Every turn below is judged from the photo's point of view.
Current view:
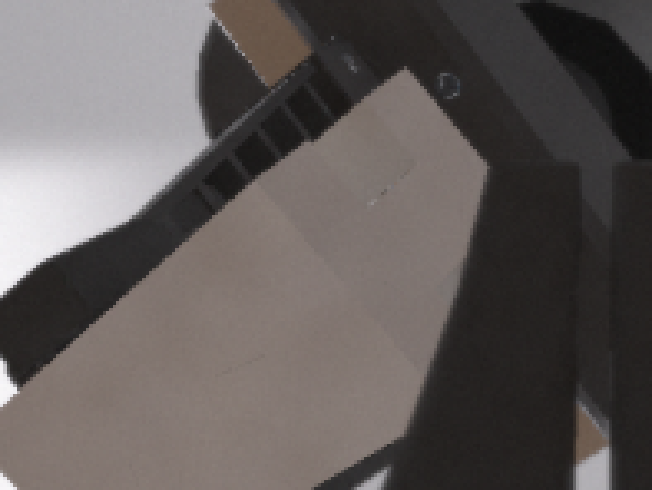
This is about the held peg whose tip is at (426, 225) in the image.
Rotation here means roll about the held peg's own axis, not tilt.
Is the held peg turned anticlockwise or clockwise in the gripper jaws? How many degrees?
4° anticlockwise
